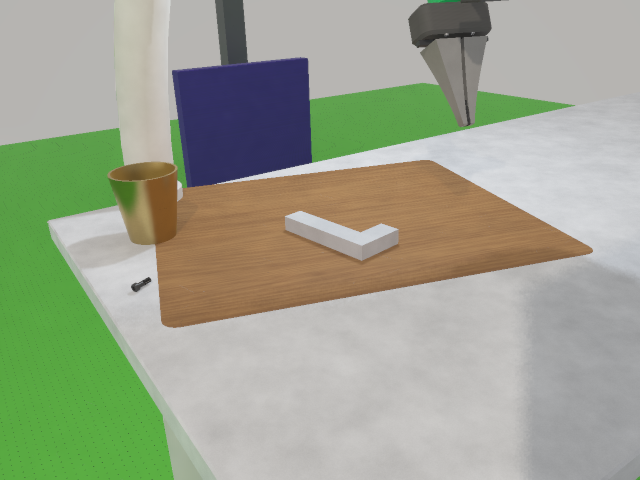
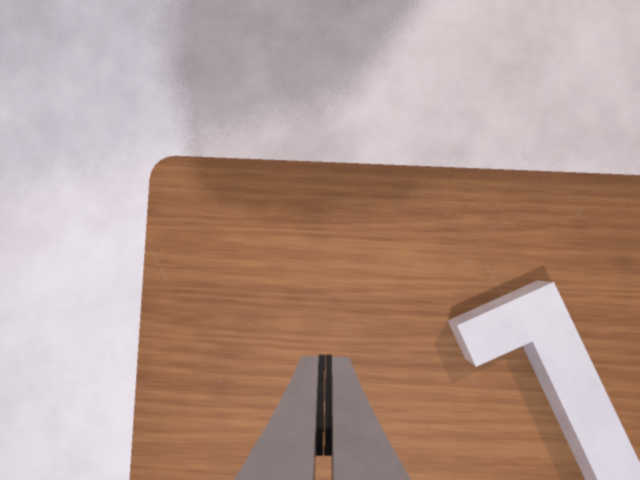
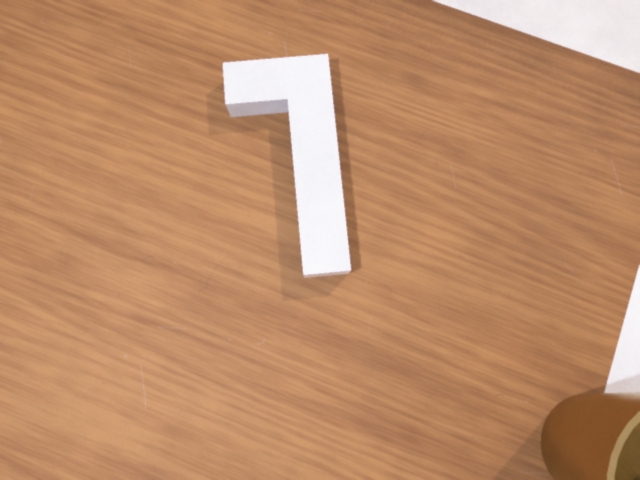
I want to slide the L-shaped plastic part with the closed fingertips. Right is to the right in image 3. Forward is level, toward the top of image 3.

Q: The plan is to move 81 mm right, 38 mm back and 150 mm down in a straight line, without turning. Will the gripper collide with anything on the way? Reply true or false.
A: true
